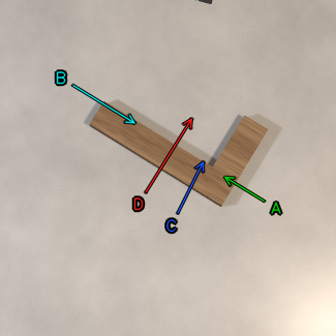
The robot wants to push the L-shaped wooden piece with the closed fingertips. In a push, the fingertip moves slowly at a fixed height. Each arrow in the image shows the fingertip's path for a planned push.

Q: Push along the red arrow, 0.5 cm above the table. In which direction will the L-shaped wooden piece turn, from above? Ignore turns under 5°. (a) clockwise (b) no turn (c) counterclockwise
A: a

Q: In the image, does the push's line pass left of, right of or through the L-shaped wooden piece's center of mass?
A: Left of it

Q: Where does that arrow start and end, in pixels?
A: From [145, 192] to [191, 119]
